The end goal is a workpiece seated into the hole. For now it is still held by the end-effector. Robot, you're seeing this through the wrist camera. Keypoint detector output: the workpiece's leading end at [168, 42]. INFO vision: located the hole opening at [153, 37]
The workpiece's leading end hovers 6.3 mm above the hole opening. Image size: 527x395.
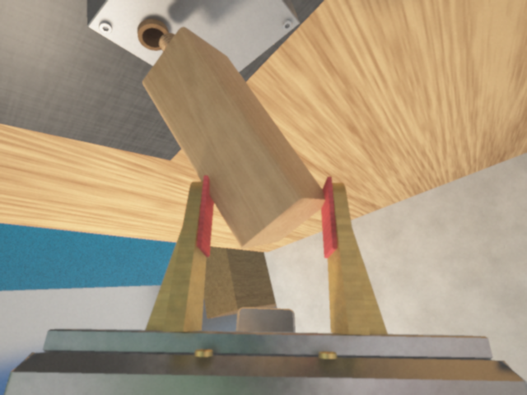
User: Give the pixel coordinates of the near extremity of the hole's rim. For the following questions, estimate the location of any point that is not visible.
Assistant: [152, 27]
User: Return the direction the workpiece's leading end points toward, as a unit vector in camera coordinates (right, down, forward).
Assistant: [-0.51, -0.79, 0.34]
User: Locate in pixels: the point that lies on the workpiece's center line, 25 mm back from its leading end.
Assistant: [191, 76]
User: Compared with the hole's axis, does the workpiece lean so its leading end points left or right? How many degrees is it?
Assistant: 17° left
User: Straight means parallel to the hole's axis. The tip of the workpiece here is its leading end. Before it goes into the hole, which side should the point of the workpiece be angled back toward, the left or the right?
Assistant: It should be angled back toward the right.
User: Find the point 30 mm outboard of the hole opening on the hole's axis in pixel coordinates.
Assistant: [160, 84]
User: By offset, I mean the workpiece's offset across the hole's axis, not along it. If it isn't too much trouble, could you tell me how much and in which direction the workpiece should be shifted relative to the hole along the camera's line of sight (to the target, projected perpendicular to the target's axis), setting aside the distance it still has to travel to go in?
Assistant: 2.7 mm away from the camera
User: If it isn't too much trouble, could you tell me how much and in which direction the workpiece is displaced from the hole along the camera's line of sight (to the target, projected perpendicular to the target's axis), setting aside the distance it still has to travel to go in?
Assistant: 2.7 mm toward the camera
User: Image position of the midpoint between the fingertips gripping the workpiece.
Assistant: [267, 184]
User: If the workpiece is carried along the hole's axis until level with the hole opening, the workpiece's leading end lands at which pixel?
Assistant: [167, 33]
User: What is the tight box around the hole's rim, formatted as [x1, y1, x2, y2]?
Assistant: [142, 27, 165, 47]
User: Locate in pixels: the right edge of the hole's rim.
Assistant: [165, 37]
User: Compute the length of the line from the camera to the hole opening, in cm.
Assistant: 17.5 cm
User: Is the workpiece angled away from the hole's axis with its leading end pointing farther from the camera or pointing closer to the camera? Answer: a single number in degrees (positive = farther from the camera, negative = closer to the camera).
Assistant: 3
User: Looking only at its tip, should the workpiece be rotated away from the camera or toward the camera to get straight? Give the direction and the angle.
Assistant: Toward the camera, 3°
